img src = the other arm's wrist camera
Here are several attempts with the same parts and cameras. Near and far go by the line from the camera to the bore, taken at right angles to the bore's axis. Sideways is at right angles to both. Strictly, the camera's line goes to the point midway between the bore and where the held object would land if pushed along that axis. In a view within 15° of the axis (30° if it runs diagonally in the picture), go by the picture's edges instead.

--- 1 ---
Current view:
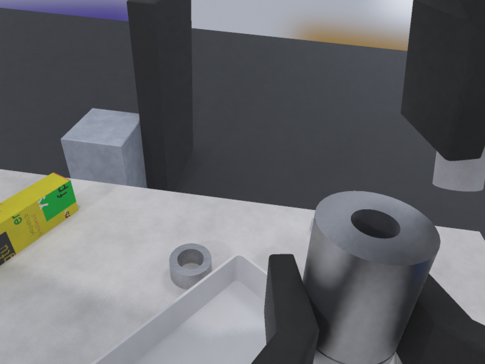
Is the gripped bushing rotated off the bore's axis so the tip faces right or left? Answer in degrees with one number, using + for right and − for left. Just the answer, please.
11
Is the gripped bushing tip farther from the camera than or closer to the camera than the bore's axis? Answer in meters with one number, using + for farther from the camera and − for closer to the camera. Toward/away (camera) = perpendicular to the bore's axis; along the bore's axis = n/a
0.015
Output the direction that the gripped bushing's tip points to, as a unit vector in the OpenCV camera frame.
[0.01, 0.97, 0.25]

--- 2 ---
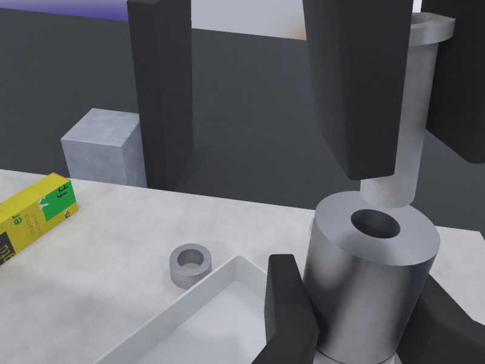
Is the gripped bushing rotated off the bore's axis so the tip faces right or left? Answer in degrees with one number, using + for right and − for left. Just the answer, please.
8
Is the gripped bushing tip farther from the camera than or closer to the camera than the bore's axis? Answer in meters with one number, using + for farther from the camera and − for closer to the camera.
-0.002
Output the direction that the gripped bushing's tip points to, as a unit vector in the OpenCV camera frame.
[0.12, 0.85, 0.52]

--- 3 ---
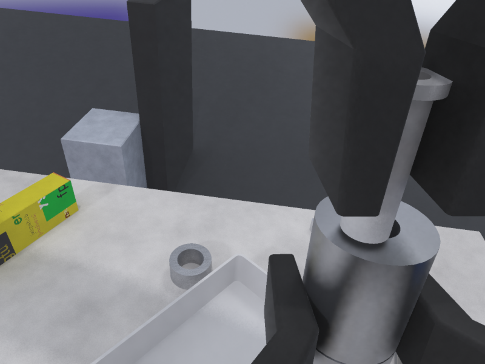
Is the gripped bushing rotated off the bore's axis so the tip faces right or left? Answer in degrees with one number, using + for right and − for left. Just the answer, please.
0
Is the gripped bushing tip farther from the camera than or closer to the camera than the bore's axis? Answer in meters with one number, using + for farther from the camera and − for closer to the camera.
-0.004
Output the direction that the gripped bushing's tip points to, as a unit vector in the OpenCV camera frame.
[-0.05, 0.86, 0.51]

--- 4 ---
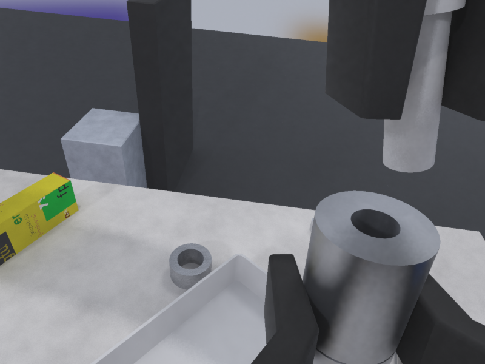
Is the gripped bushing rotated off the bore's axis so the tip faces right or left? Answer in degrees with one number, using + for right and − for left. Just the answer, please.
11
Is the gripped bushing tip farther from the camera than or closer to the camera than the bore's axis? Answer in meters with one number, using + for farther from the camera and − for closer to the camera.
0.007
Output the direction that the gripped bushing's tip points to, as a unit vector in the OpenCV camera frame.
[0.15, 0.86, 0.48]

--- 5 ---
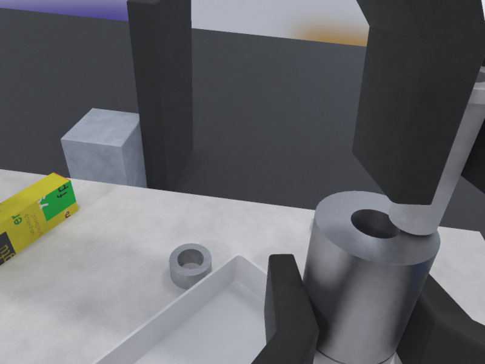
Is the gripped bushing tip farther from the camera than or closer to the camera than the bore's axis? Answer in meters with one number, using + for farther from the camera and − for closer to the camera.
0.004
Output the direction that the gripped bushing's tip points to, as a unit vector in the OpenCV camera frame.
[-0.01, 0.81, 0.58]

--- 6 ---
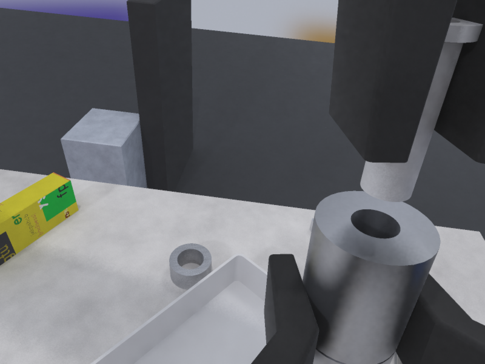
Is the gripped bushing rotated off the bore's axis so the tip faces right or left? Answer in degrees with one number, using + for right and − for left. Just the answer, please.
0
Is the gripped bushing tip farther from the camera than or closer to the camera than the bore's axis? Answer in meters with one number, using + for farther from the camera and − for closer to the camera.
0.000
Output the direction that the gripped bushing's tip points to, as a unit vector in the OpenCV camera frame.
[-0.05, 0.86, 0.51]

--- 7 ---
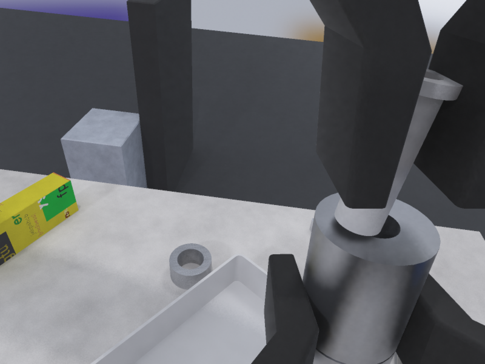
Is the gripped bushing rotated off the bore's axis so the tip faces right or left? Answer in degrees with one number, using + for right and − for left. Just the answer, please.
-7
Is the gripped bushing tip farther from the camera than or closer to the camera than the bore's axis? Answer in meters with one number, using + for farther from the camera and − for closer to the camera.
-0.002
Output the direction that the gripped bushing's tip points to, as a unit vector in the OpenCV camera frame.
[-0.18, 0.84, 0.50]

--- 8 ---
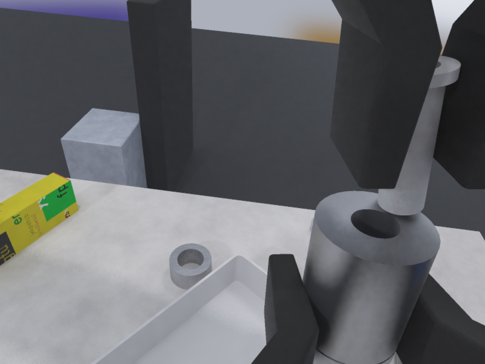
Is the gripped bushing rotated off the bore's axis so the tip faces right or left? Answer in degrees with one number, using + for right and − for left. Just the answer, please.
8
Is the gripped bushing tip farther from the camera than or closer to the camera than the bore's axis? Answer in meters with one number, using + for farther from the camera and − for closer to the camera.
0.009
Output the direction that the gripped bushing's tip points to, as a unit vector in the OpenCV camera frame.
[0.12, 0.84, 0.53]
